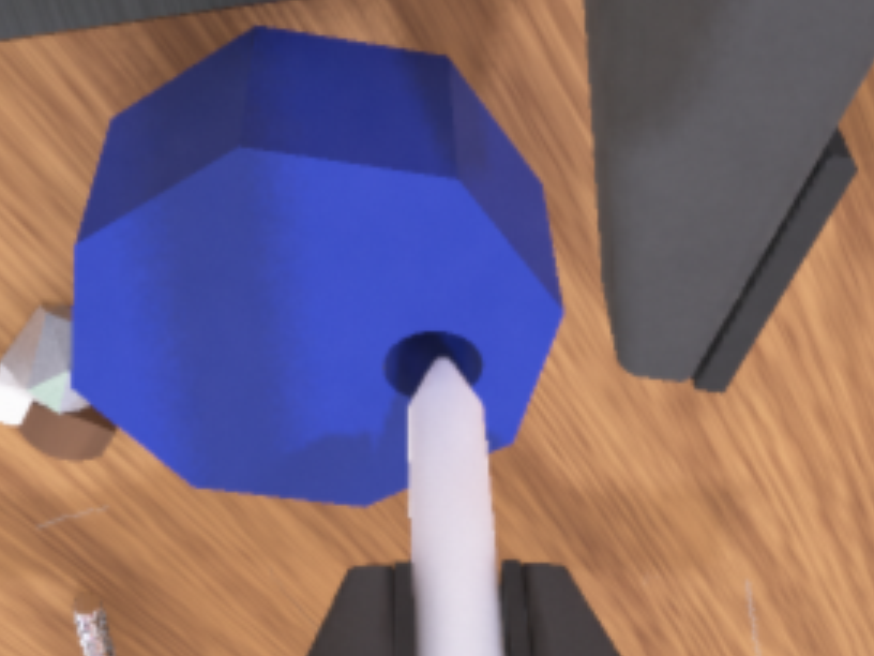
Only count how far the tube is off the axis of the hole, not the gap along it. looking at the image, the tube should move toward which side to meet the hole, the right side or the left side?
the left side
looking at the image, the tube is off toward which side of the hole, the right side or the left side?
the right side
